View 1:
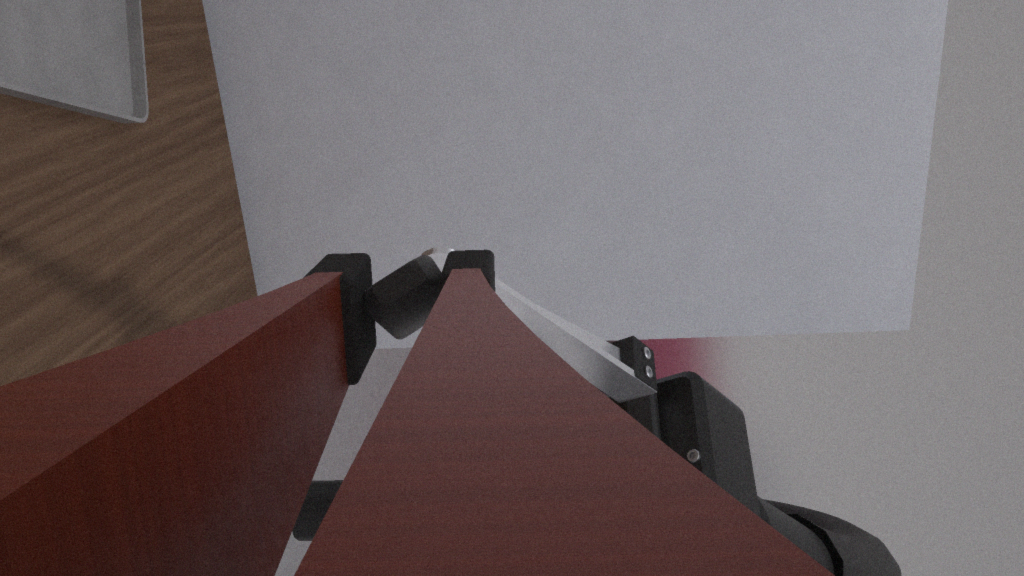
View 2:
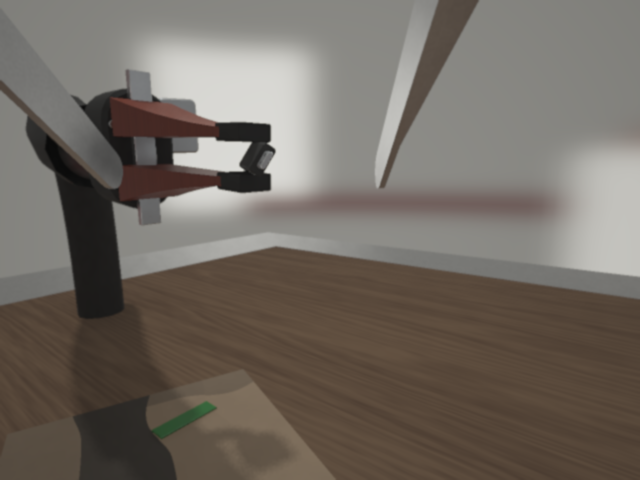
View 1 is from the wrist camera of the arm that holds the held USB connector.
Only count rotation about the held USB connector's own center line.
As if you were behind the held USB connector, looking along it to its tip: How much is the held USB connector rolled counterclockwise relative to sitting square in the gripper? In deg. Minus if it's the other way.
31.8
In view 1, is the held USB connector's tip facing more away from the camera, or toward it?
away
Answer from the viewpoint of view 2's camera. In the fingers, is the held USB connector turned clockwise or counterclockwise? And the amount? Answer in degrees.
31.8 deg clockwise
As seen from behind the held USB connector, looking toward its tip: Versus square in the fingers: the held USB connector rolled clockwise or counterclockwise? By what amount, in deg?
31.8 deg counterclockwise
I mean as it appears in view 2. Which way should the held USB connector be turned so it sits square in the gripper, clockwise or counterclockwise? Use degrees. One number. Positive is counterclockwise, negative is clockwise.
31.8
